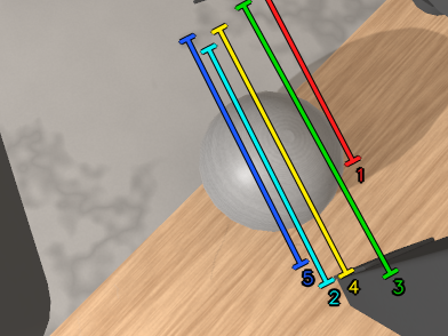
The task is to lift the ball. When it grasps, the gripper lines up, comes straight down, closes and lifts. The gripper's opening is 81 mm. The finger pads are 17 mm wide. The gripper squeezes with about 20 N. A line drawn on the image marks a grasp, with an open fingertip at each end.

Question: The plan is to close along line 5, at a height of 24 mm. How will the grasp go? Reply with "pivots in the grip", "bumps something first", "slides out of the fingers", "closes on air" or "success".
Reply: success
